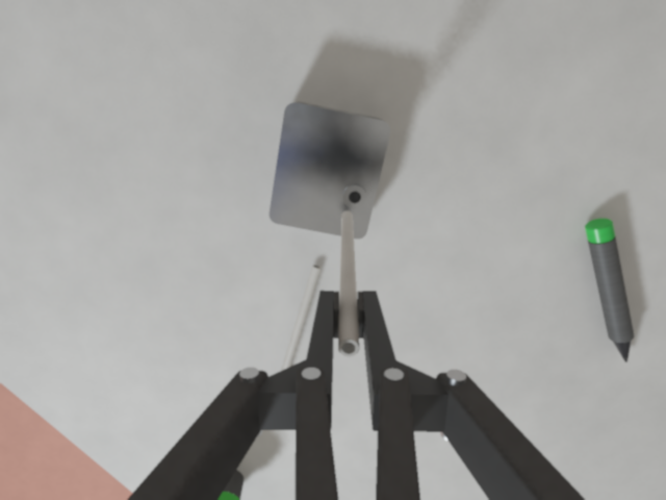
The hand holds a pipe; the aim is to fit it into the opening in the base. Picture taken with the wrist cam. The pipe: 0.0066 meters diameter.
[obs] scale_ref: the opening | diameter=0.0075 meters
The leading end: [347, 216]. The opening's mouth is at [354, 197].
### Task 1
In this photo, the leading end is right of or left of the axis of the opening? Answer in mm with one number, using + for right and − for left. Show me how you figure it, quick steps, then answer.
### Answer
Leading end at [347, 216], opening at [354, 197]
Gap along the axis ≈ 7.4 mm
Pushed straight in, it lands at [347, 212]
Its miss has a component of 7.6 px left
Scale that way ≈ 1.67 px/mm
Offset = 7.6 / 1.67 = 4.6 mm
Answer: -4.6

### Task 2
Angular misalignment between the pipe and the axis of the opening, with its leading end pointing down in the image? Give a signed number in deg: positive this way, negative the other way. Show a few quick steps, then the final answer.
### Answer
Leading end at [347, 216]
50 mm back along its center line: [347, 247]
If it were straight, that would be at [349, 244]
The difference has a component of 3.5 px down in the image
At about 1.96 px/mm, that's 3.5 / 1.96 = 1.8 mm
Its back end leans asin(1.8 / 50) = 2° that way, so its leading end points up in the image
Answer: -2

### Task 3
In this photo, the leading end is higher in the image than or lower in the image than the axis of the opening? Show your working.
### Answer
Leading end at [347, 216], opening at [354, 197]
Gap along the axis ≈ 7.4 mm
Pushed straight in, it lands at [347, 212]
Its miss has a component of 15.5 px down in the image
Scale that way ≈ 1.63 px/mm
Offset = 15.5 / 1.63 = 9.5 mm
Answer: Lower

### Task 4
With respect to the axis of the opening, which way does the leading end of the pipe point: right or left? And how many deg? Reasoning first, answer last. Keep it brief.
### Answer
Leading end at [347, 216]
50 mm back along its center line: [347, 247]
If it were straight, that would be at [349, 244]
The difference has a component of 1.4 px left
At about 2.08 px/mm, that's 1.4 / 2.08 = 0.7 mm
Its back end leans asin(0.7 / 50) = 1° that way, so its leading end points right
Answer: 1° right
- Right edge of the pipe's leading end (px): [352, 216]
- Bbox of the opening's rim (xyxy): [348, 191, 361, 203]
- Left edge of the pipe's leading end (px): [341, 216]
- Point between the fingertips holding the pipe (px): [347, 304]
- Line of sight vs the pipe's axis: 18°
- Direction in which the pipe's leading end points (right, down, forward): [0.03, -0.37, 0.93]
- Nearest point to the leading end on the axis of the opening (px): [355, 200]
